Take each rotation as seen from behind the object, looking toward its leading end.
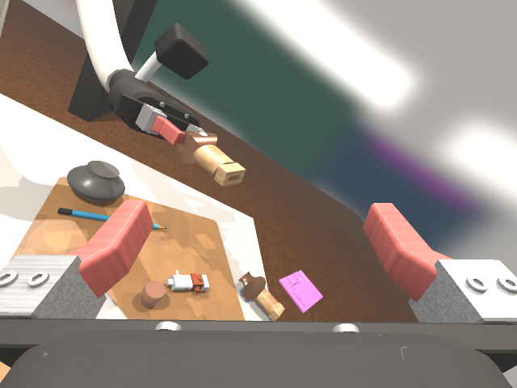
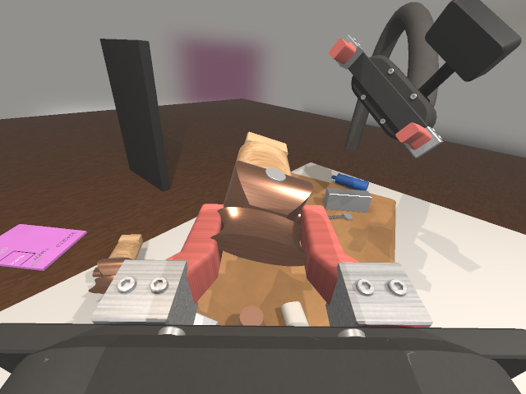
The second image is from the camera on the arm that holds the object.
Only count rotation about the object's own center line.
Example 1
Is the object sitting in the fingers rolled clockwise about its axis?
yes
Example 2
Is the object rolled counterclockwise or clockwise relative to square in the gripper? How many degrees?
clockwise, 18°
